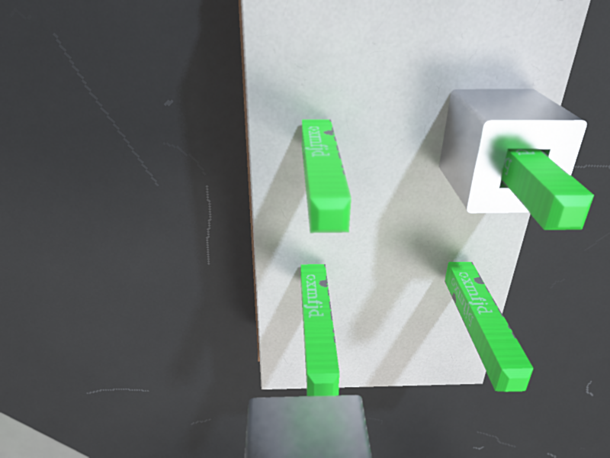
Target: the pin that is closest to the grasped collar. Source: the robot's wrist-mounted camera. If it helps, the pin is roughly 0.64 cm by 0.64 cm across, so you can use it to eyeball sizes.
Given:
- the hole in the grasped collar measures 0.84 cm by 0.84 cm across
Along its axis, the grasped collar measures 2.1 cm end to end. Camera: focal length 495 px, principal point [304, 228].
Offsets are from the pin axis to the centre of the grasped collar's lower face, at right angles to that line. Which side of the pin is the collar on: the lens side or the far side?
the lens side
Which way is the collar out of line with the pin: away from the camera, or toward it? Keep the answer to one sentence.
It is out of line toward the camera.
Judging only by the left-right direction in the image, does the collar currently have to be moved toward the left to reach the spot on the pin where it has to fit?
No
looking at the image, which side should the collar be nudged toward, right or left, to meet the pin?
right
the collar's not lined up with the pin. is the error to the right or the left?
to the left
